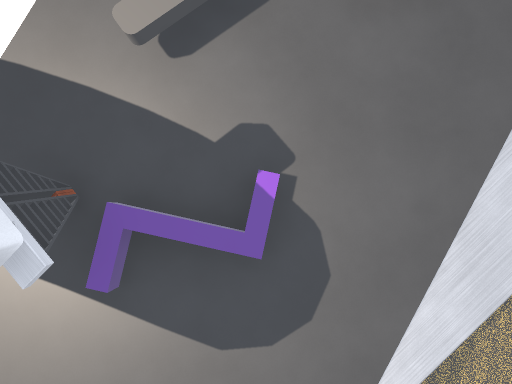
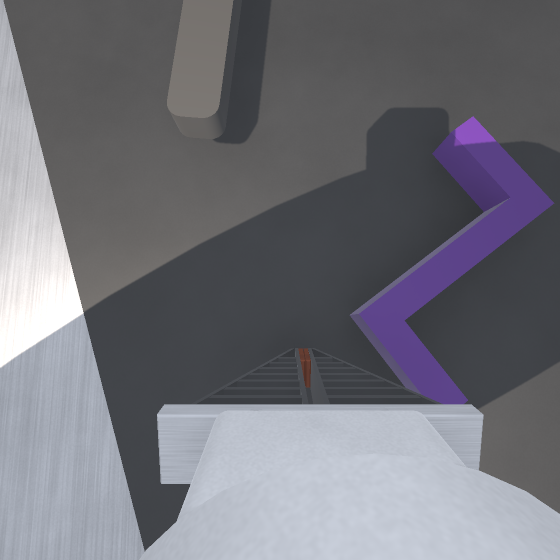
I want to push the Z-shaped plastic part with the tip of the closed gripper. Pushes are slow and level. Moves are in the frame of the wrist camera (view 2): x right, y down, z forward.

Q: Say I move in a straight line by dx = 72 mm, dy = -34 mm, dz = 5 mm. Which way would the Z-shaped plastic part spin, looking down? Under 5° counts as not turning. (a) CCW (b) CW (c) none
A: a

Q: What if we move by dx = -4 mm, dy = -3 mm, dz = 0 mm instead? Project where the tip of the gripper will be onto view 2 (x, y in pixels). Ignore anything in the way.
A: [293, 355]

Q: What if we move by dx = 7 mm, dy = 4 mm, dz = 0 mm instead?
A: [317, 369]

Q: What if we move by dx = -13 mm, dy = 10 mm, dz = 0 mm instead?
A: [275, 380]

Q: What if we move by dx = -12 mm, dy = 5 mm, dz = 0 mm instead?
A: [278, 370]

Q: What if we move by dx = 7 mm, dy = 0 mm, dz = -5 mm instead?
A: [319, 363]
